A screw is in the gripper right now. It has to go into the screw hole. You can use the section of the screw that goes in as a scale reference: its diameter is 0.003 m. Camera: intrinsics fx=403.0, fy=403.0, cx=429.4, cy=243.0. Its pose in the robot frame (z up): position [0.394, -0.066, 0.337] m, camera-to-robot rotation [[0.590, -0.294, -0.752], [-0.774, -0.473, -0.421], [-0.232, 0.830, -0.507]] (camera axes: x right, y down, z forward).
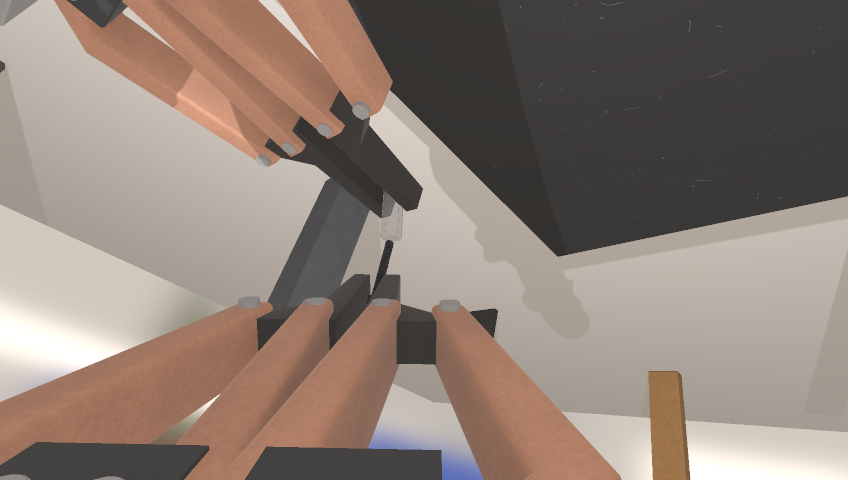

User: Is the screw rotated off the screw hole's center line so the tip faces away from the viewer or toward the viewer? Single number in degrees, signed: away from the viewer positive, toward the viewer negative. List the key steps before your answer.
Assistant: Tip at [389, 242]
10 mm back along its center line: [383, 266]
If it were straight, that would be at [388, 269]
The difference has a component of 2.1 px toward the viewer
At about 0.85 px/mm, that's 2.1 / 0.85 = 2.5 mm
Its tail end leans asin(2.5 / 10) = 14° that way, so its tip points away from the viewer
So: 14
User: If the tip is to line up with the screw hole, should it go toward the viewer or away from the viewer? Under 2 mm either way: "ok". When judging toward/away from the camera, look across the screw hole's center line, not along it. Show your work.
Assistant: Tip at [389, 242], screw hole at [391, 237]
Gap along the axis ≈ 2.1 mm
Pushed straight in, it lands at [390, 236]
Its miss has a component of 1.3 px toward the viewer
Scale that way ≈ 1.02 px/mm
Offset = 1.3 / 1.02 = 1.3 mm
So: ok
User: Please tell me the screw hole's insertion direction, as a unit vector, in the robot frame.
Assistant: [0.02, 0.28, -0.96]
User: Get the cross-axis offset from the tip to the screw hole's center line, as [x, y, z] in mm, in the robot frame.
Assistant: [-0.9, -0.9, -0.3]
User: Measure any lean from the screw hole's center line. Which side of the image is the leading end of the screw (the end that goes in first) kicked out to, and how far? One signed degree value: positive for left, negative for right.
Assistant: -9°
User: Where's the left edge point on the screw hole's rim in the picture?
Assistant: [384, 237]
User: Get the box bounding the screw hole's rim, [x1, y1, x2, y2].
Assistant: [384, 235, 397, 240]
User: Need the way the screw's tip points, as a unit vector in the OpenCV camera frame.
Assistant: [0.15, -0.80, 0.58]
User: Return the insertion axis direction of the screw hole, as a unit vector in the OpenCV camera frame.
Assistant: [0.02, -0.94, 0.35]
